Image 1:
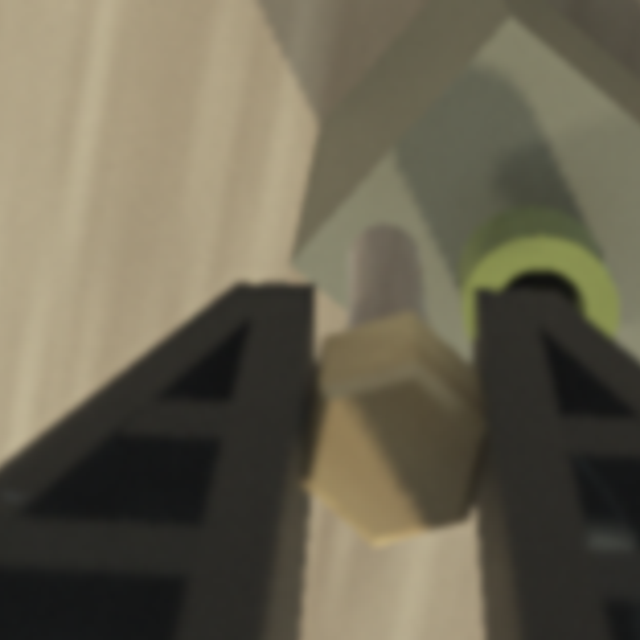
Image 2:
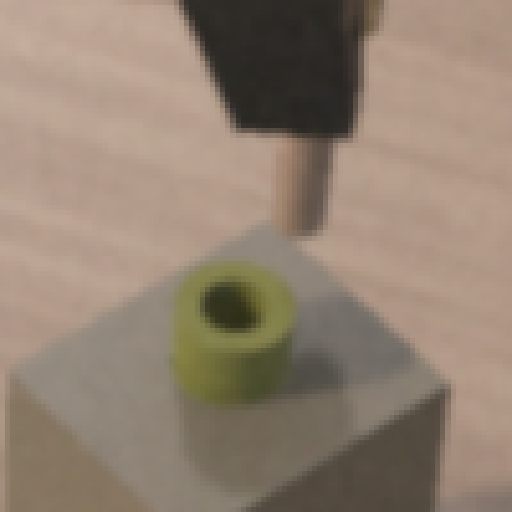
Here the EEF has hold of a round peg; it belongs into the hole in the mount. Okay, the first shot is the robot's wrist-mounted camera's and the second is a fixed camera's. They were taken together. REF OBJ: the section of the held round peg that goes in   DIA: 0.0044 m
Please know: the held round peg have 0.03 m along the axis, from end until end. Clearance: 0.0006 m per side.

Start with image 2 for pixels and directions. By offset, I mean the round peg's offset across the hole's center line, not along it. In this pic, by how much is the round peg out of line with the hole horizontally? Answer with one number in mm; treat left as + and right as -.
-4 mm
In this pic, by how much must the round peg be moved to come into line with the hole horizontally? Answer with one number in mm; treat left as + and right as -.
+4 mm
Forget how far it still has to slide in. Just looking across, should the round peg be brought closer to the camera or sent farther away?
closer
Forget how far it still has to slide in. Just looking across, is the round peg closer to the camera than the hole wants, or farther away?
farther away
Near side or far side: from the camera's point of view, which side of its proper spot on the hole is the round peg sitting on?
Far side
